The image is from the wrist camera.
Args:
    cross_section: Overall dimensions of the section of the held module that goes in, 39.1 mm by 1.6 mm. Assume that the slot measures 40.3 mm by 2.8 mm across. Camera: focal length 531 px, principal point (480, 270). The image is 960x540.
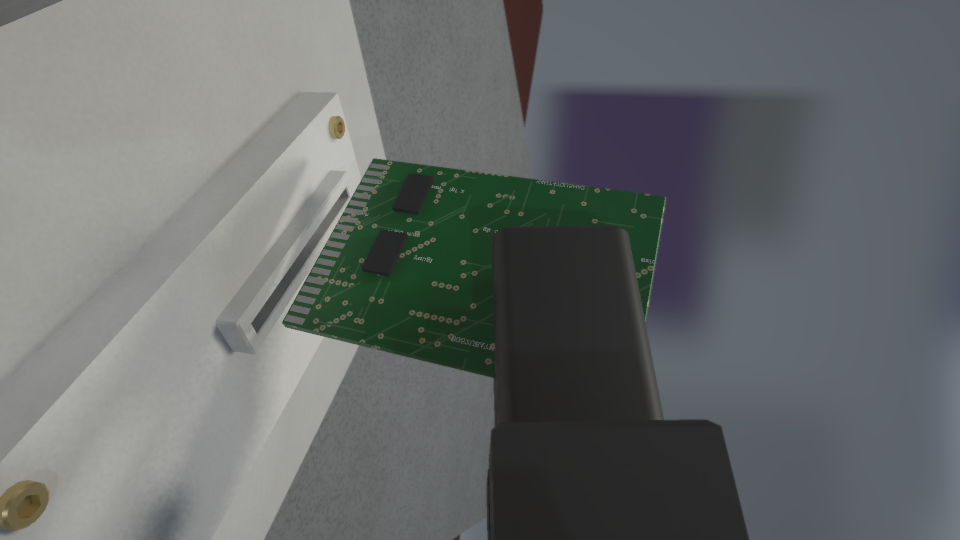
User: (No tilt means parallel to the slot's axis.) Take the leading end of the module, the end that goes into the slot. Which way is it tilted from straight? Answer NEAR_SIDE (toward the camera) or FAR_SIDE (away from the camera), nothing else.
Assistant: FAR_SIDE

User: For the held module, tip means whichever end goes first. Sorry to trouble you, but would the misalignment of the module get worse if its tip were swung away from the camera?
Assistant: Yes

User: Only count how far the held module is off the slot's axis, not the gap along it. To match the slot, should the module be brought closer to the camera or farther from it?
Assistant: Farther

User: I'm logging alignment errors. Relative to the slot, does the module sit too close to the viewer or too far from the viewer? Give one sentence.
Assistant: It sits too close to the viewer.

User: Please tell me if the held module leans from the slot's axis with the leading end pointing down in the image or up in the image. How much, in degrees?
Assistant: Up, 4 deg

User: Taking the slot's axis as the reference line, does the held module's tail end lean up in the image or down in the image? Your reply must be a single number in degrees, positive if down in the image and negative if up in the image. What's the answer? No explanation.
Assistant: 4

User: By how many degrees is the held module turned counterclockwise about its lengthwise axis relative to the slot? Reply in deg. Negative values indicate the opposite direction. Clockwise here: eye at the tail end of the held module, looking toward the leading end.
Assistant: 13

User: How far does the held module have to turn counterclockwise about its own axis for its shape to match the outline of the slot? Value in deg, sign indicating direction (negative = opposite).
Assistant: -13
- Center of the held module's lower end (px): (332, 235)
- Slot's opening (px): (307, 251)
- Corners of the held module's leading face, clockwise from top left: (372, 158), (374, 164), (285, 326), (281, 322)
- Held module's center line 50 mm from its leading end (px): (599, 283)
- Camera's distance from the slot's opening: 11.1 cm
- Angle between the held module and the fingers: 72 deg
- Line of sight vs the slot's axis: 59 deg
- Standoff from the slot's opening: 6.9 mm
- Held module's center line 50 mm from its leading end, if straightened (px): (603, 259)
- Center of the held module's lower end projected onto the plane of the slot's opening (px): (300, 232)
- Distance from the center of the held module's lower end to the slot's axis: 5.0 mm
